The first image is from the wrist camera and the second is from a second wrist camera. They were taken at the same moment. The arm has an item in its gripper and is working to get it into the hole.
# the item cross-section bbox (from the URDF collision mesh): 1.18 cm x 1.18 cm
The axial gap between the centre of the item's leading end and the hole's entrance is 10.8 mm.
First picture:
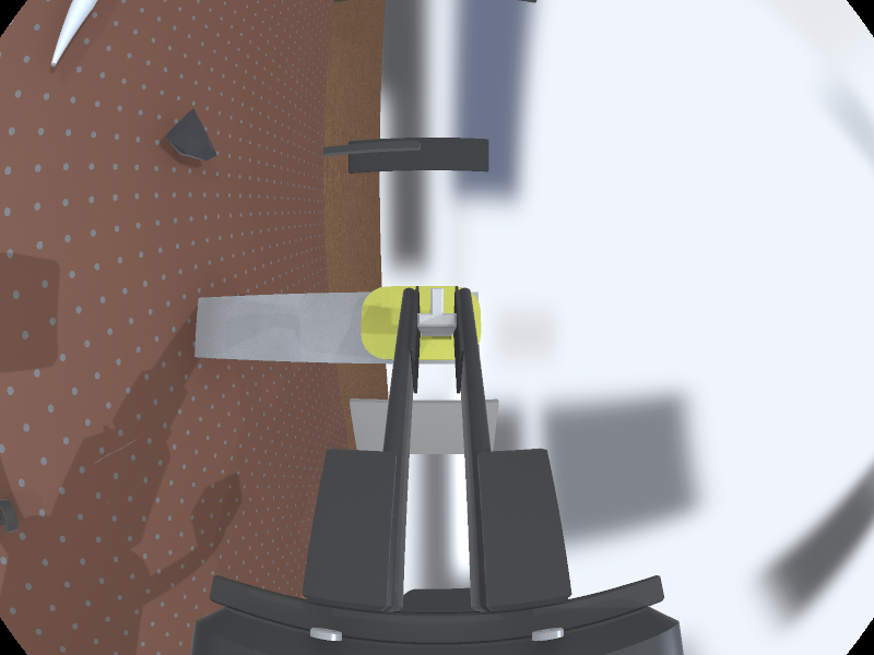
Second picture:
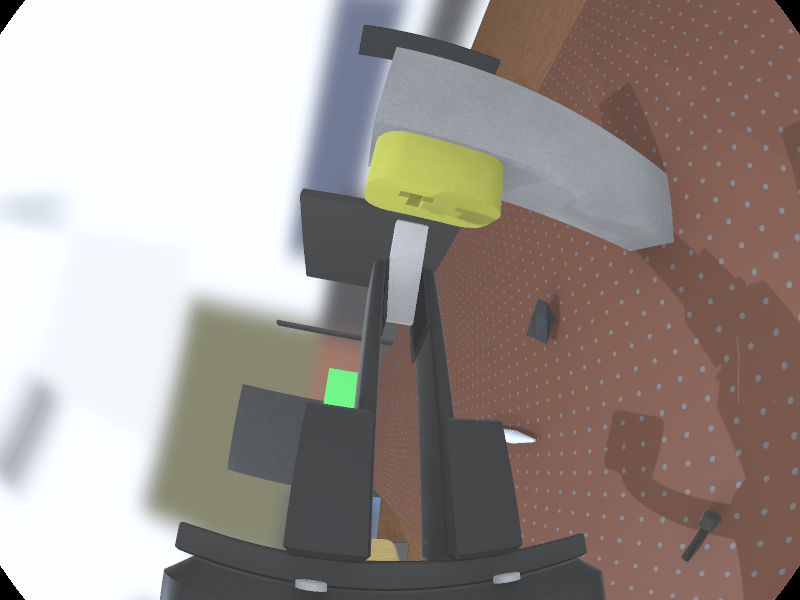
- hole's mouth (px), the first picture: (436, 324)
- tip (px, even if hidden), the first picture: (437, 322)
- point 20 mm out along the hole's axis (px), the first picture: (436, 317)
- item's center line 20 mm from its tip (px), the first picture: (437, 315)
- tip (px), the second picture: (410, 226)
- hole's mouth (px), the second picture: (415, 201)
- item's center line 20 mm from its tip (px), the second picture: (401, 276)
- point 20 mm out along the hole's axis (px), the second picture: (406, 249)
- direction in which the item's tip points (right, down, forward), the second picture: [0.16, -0.99, 0.05]
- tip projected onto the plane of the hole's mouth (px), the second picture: (414, 200)
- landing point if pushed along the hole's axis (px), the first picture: (436, 325)
